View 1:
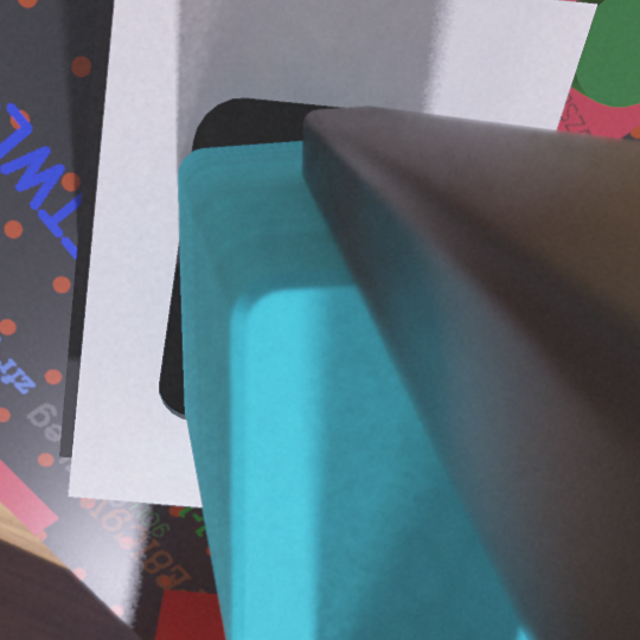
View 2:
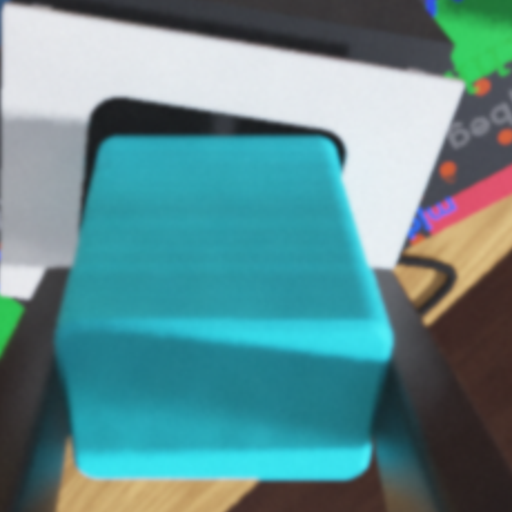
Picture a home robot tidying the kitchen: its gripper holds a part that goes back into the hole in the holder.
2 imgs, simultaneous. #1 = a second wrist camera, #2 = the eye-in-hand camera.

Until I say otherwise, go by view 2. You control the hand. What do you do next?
Twist the part 10° clockwise, as seen from its tail end. Then guide it straight in.
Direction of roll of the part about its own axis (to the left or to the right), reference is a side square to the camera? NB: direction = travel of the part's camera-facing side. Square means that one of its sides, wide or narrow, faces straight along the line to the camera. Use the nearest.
Right
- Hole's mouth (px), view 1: (297, 281)
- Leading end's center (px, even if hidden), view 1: (285, 293)
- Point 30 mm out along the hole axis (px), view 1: (367, 384)
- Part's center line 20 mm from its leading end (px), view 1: (323, 356)
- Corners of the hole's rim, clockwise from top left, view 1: (199, 93), (467, 119), (378, 437), (153, 418)
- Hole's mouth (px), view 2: (208, 198)
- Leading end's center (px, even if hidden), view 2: (216, 206)
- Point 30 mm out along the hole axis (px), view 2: (209, 303)
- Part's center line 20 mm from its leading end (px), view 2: (218, 274)
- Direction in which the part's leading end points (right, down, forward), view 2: [0.00, -0.60, 0.80]
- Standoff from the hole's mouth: 0.3 mm
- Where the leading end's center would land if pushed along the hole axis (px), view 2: (216, 206)
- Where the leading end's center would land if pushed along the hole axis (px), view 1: (285, 292)
